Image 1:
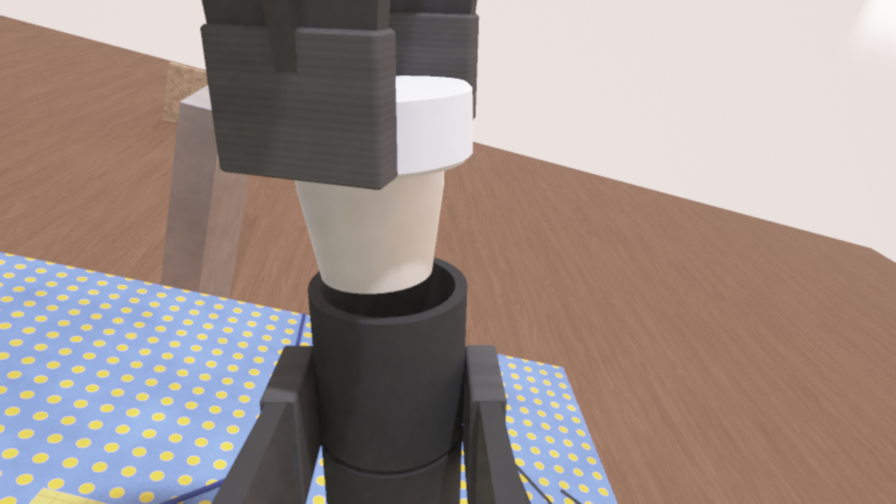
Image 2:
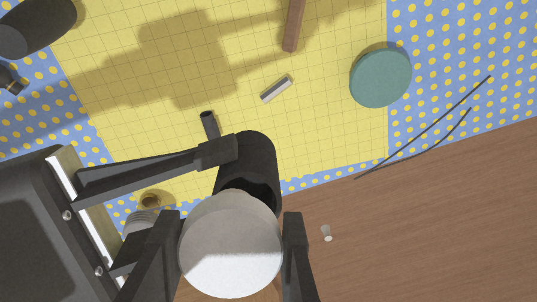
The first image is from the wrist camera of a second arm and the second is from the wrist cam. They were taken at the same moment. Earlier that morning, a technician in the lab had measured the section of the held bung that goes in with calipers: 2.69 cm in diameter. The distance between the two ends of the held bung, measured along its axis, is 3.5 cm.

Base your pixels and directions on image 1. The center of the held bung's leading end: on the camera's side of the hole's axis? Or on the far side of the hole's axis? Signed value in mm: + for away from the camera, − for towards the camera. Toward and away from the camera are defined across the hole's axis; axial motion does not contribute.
-5.4
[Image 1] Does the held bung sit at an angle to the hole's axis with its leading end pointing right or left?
right
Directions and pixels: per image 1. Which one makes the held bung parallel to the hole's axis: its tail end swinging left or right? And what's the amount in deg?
right, 2 degrees
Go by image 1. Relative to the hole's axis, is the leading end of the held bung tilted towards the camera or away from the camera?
towards
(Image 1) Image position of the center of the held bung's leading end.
x=377, y=270
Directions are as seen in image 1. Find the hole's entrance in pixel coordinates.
x=388, y=283
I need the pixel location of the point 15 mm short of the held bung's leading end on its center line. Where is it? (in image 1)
x=371, y=196
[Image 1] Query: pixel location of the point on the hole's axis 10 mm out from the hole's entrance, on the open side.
x=387, y=239
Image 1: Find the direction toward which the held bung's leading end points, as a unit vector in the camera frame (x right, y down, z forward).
[0.02, 0.94, 0.35]
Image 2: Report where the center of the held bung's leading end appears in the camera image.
x=232, y=210
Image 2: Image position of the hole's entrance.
x=246, y=204
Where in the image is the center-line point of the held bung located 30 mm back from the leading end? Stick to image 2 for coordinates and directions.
x=231, y=247
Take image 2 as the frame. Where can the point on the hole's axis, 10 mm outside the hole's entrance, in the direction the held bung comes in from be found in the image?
x=245, y=215
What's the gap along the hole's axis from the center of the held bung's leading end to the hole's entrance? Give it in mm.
5.7 mm
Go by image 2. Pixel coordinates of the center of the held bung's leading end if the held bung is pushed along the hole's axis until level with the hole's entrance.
x=233, y=204
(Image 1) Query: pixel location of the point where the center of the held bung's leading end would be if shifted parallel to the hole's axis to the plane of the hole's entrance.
x=378, y=296
